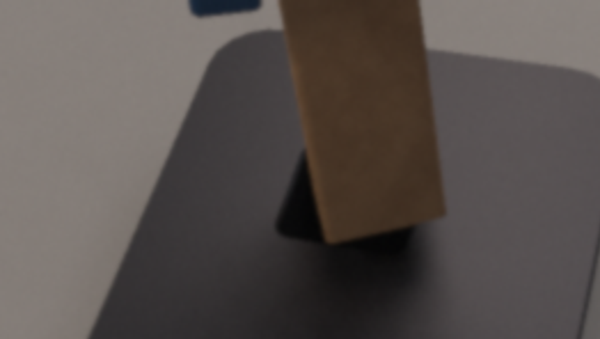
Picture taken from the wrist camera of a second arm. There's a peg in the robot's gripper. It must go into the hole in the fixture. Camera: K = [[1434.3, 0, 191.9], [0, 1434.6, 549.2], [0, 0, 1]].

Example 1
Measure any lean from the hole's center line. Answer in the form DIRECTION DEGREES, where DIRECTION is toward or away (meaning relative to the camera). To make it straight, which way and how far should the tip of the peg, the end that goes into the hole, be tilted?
away 15
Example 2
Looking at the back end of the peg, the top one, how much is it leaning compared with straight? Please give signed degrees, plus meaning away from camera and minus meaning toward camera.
+15°
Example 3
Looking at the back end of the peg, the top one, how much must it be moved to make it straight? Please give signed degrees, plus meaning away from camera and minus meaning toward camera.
-15°
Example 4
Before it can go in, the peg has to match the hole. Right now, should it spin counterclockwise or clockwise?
clockwise
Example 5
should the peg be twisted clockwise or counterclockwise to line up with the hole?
clockwise
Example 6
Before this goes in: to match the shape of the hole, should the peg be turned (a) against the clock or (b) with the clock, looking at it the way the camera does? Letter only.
b
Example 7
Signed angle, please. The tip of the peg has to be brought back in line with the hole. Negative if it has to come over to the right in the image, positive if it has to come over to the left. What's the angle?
10°
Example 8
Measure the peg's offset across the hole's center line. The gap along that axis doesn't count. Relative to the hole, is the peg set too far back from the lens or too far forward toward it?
Too far forward toward the lens, 4.1 mm.
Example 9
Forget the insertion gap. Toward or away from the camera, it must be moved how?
Away from the camera
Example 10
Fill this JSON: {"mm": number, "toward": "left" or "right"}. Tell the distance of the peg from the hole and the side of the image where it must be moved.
{"mm": 3.3, "toward": "left"}
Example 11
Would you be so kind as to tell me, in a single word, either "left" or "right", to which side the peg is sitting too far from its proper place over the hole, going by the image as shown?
right
